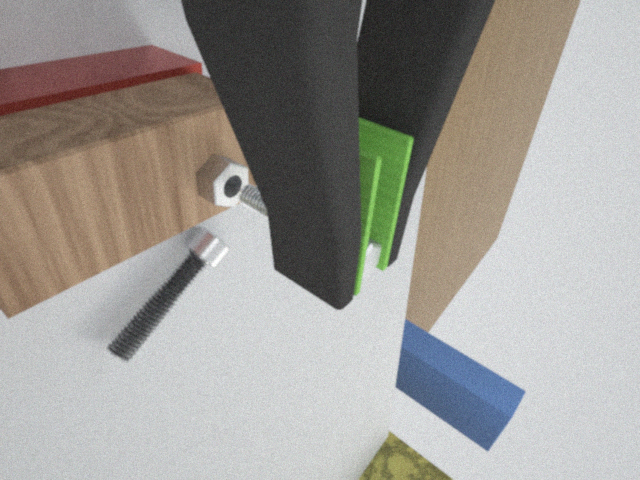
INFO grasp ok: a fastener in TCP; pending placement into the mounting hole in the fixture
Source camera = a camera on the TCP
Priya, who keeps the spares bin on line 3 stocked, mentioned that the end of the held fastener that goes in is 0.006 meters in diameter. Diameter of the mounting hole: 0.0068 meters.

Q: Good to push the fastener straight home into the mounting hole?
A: Yes. It's lined up and straight, so push it straight in.
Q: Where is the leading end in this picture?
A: (246, 193)
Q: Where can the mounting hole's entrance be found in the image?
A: (232, 186)
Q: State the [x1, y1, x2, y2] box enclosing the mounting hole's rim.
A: [223, 175, 241, 198]
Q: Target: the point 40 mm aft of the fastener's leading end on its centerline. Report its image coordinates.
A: (366, 261)
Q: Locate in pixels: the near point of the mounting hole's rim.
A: (225, 182)
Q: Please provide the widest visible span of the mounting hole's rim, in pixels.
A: 24 px
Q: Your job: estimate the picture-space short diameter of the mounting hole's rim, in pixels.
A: 16 px
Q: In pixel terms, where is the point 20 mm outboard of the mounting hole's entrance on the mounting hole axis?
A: (285, 215)
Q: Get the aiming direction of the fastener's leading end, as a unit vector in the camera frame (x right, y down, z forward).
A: [-0.76, -0.44, 0.48]
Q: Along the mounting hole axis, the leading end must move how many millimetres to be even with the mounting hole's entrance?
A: 5 mm
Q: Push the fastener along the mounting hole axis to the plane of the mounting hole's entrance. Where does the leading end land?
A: (233, 186)
